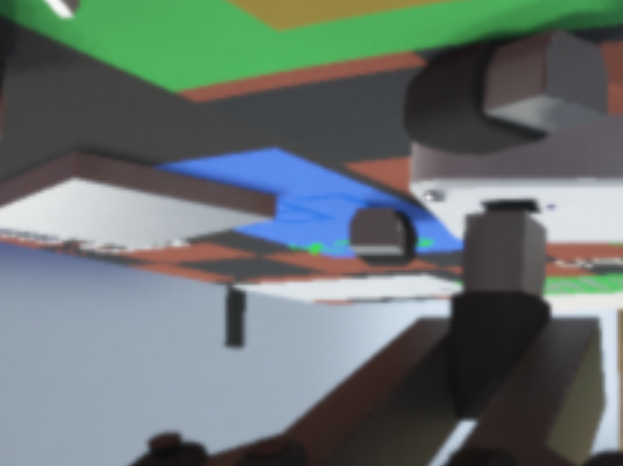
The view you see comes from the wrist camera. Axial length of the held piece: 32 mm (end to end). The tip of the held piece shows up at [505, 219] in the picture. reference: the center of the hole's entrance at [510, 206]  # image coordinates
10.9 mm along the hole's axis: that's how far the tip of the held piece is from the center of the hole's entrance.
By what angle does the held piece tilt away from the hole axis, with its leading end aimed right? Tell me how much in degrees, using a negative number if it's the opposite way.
1
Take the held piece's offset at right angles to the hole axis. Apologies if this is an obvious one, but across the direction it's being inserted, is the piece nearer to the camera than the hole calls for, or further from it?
nearer
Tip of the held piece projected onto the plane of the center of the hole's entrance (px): [507, 153]
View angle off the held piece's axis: 79°
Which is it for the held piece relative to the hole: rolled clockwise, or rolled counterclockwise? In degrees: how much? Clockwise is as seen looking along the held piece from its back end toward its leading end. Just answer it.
9° counterclockwise
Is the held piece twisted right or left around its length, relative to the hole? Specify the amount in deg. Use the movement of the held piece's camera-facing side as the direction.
9° left
